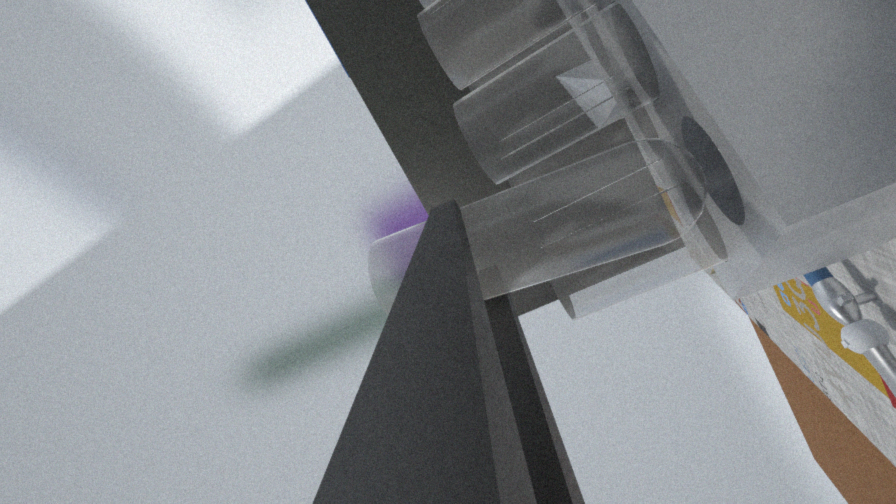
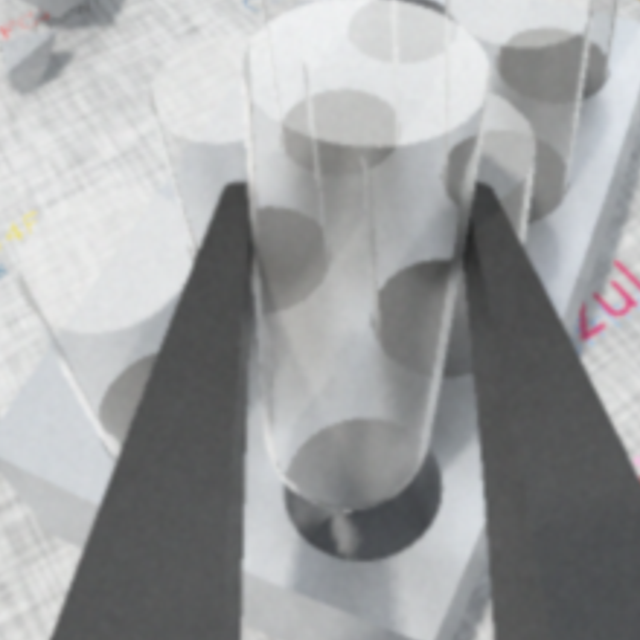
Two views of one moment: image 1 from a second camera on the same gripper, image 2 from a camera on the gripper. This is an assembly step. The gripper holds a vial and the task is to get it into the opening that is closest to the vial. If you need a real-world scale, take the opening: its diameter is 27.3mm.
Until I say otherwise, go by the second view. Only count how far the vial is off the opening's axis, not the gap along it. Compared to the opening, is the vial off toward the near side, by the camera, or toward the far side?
Toward the far side, 3.5 mm.

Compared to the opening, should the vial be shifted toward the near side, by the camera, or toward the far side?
Toward the near side, 3.5 mm.

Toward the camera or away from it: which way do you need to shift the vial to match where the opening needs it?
Toward

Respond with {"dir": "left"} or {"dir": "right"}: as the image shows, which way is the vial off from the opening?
{"dir": "left"}

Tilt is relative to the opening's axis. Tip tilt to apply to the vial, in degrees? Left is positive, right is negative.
-5°

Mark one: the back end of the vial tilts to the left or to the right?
right

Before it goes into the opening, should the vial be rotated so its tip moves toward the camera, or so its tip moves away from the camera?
It should be rotated so its tip moves away from the camera.

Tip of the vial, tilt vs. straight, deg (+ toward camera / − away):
4°

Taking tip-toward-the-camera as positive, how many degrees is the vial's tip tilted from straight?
4 degrees
